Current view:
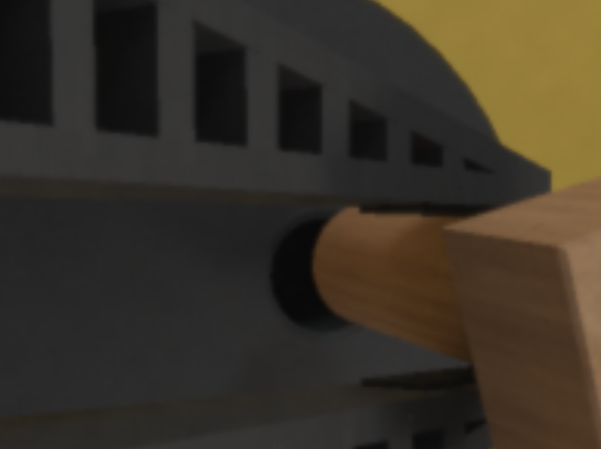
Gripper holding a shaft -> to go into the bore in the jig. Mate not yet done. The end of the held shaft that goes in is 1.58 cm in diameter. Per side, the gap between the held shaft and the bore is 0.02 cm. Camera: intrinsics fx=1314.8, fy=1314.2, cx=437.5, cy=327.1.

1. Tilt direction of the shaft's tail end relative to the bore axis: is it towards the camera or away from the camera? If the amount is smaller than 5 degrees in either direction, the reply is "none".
none
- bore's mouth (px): [328, 275]
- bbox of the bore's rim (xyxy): [273, 217, 381, 332]
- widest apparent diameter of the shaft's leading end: 90 px
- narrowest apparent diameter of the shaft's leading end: 83 px
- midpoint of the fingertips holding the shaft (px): [518, 291]
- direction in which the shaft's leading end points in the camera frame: [-0.42, -0.14, 0.90]
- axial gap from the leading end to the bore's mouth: 1.4 cm
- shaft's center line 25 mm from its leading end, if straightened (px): [447, 268]
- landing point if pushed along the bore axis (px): [328, 258]
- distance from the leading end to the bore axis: 0.2 cm
